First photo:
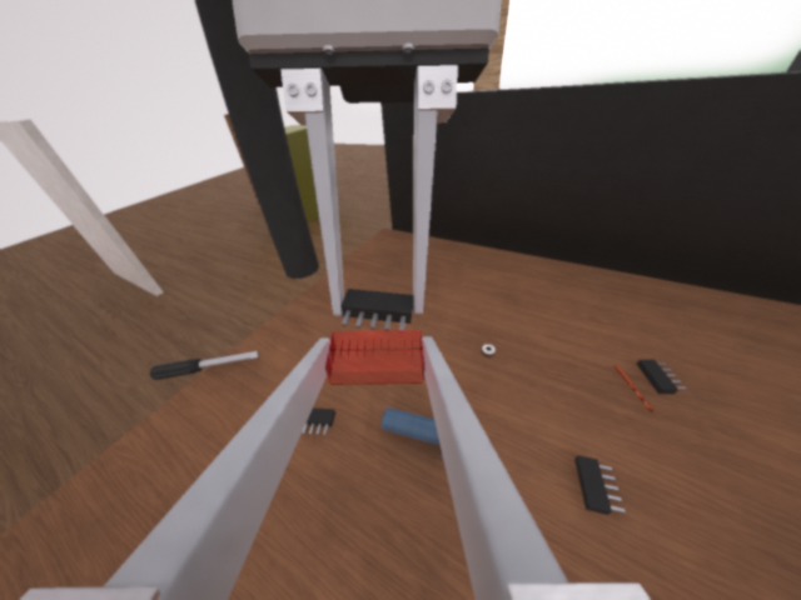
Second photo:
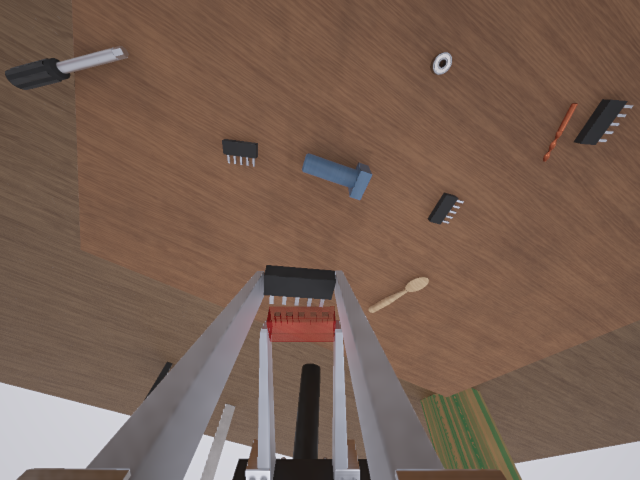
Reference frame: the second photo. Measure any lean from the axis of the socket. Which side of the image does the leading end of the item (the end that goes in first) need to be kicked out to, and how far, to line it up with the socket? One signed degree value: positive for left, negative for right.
-8°
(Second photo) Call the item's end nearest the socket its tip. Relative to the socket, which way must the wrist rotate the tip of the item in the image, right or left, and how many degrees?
Right, 8 degrees
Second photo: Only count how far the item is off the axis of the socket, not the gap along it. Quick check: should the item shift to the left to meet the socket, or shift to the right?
It should shift to the right.
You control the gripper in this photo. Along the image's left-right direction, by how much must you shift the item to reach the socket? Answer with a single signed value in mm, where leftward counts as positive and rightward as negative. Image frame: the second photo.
-2.9 mm
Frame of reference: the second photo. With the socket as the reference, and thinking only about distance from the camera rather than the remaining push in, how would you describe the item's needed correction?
Closer to the camera
